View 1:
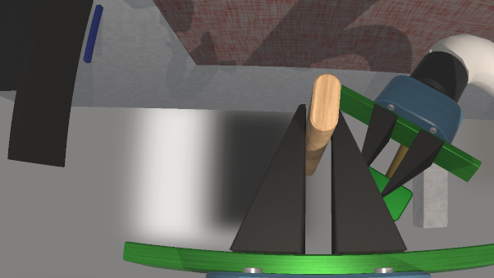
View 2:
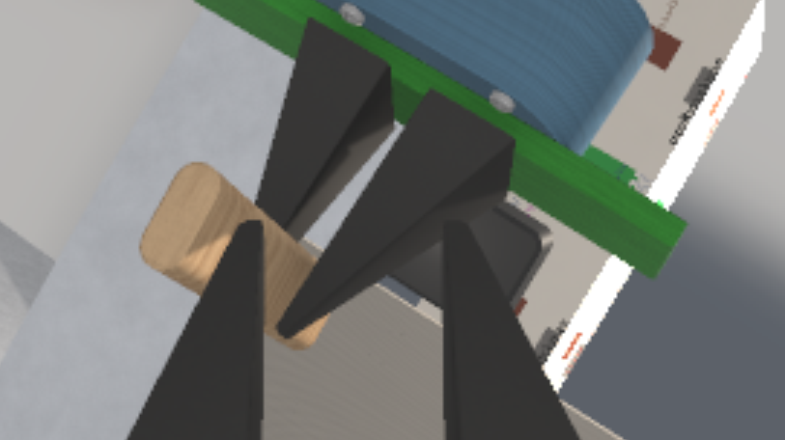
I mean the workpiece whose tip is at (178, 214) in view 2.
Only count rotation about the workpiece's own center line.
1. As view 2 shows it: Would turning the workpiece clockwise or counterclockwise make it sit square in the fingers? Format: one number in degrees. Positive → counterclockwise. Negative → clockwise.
-6
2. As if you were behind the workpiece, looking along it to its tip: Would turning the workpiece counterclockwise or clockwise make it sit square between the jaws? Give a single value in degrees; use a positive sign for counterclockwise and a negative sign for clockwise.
6
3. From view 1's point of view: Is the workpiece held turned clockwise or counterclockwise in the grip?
Clockwise
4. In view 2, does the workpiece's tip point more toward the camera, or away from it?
Toward
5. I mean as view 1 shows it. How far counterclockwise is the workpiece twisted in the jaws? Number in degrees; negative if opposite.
-6
